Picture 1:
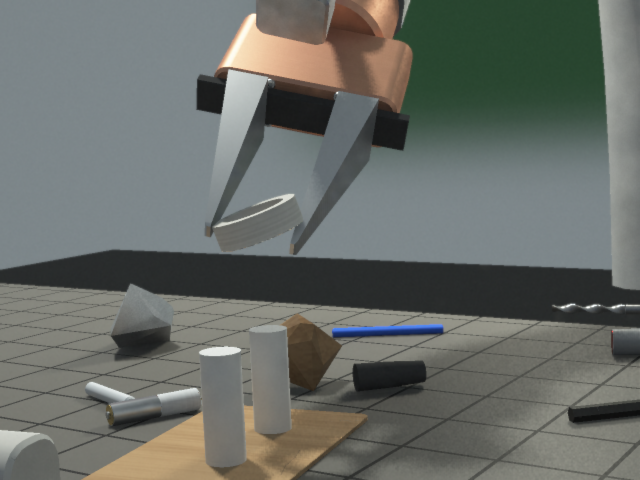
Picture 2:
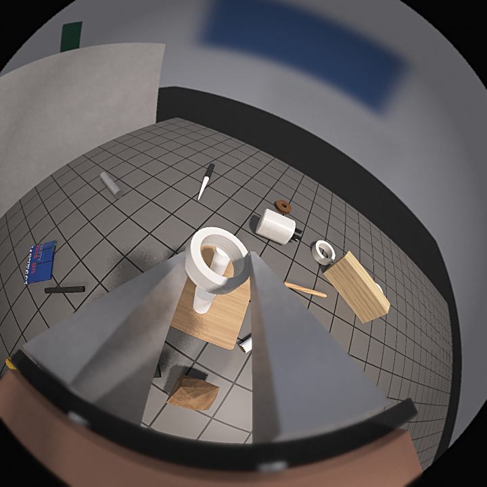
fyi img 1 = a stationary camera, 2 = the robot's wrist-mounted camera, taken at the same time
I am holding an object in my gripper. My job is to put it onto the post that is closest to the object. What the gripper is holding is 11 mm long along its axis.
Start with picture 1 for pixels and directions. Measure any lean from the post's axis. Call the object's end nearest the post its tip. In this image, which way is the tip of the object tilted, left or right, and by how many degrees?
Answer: Right, 18 degrees
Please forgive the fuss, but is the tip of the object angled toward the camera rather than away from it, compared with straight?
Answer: No
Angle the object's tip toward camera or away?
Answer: toward
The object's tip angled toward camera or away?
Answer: away
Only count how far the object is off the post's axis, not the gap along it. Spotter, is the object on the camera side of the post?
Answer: Yes
